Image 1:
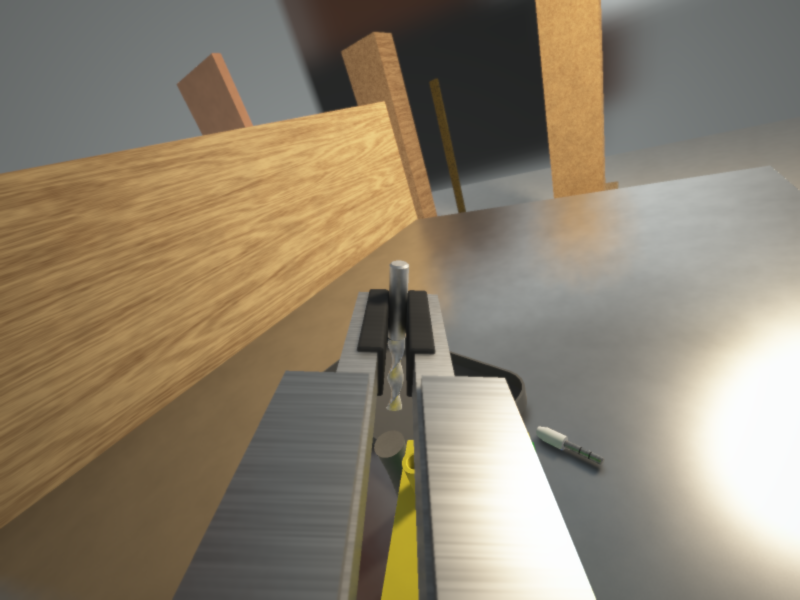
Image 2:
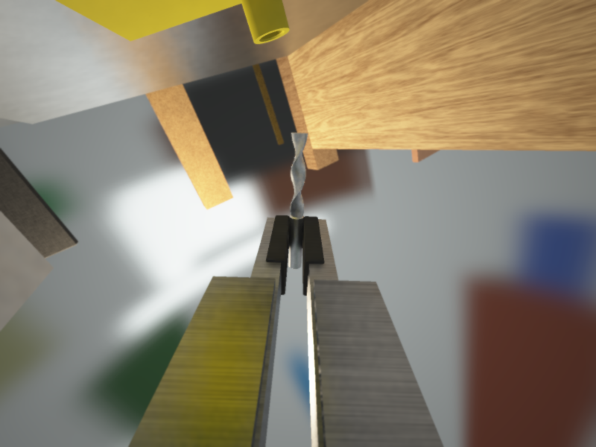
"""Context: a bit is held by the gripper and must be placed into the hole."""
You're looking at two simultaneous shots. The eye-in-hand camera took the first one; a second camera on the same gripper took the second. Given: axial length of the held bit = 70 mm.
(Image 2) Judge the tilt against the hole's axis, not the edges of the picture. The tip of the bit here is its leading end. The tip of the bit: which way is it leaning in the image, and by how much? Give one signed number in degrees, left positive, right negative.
-19°
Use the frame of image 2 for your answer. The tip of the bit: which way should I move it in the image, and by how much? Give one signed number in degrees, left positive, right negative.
19°
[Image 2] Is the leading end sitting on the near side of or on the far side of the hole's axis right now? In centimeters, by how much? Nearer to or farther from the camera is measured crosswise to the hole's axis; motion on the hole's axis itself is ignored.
0.2 cm to the far side
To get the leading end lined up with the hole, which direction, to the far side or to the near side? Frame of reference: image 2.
Near side
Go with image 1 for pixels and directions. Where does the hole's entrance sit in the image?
(415,460)
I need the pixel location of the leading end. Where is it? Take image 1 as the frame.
(394,408)
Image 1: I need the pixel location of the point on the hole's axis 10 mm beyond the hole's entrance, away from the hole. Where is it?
(409,447)
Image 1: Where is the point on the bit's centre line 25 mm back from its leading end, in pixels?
(395,364)
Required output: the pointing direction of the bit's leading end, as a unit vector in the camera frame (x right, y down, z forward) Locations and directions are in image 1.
[-0.03, 0.89, 0.45]
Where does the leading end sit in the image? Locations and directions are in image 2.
(299,133)
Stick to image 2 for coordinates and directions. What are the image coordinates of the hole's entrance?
(271,36)
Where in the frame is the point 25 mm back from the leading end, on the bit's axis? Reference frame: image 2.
(297,189)
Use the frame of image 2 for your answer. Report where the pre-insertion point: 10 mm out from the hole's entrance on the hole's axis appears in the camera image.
(280,67)
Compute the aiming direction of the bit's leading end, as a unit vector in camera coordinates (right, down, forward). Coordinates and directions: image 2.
[0.03, -0.89, -0.45]
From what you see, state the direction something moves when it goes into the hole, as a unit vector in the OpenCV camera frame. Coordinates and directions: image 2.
[-0.29, -0.85, -0.44]
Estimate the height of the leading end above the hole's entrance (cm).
3.4
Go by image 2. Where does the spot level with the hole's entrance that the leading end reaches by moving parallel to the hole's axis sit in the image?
(272,37)
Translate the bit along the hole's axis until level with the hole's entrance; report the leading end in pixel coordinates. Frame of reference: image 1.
(414,457)
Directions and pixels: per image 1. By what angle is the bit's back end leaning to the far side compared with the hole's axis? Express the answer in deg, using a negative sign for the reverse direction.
-6
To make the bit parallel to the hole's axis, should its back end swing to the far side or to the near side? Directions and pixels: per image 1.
Far side
